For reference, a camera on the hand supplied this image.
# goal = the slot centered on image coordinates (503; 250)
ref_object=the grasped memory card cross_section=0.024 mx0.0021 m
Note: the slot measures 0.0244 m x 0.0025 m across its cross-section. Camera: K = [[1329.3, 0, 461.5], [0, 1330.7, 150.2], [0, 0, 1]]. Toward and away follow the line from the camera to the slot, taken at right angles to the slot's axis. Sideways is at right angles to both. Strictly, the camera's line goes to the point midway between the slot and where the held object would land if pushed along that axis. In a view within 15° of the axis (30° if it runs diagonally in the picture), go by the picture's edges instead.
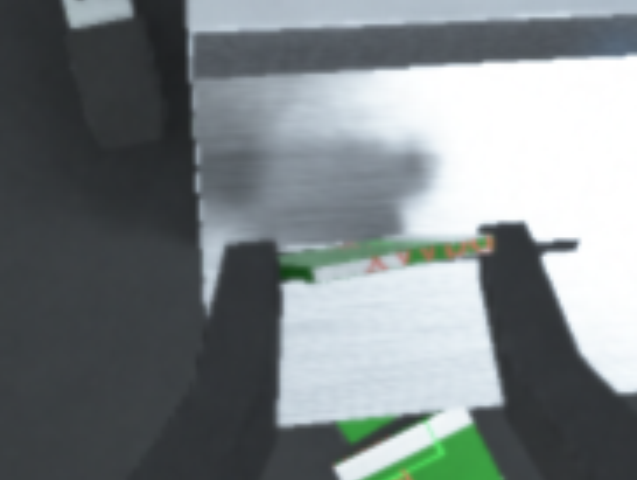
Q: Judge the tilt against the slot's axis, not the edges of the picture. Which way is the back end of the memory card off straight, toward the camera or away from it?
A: Toward the camera, by 14°.
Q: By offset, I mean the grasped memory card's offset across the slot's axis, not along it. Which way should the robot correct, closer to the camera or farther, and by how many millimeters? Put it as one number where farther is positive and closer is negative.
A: +13 mm
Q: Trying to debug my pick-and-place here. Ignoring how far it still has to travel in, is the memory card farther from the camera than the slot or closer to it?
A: Closer
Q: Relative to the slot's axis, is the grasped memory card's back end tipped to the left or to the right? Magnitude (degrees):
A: 17 degrees right
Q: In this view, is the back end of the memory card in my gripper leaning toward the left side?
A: No
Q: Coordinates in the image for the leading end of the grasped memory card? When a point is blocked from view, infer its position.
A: (335, 253)
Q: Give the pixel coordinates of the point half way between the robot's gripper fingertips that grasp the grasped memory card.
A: (379, 262)
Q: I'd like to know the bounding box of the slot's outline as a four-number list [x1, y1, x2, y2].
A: [424, 237, 580, 264]
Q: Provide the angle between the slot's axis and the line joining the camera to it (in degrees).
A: 25
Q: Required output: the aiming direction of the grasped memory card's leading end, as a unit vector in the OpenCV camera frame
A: [-0.36, 0.05, 0.93]
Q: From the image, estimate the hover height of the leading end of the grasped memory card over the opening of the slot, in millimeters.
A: 4
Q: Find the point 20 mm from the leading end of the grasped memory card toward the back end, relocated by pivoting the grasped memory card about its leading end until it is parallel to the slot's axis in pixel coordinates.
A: (351, 308)
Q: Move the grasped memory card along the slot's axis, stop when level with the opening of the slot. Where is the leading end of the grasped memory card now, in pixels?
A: (332, 244)
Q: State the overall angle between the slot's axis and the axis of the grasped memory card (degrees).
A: 22
